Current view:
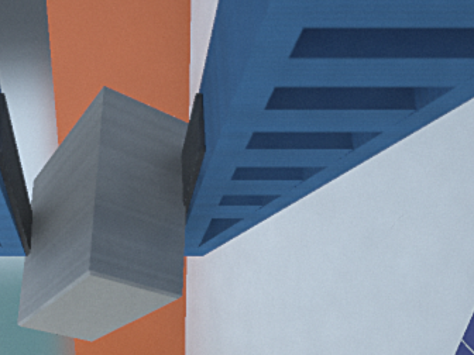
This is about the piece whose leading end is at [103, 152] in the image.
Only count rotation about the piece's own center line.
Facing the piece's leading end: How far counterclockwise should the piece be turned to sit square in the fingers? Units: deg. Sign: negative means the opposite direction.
-27
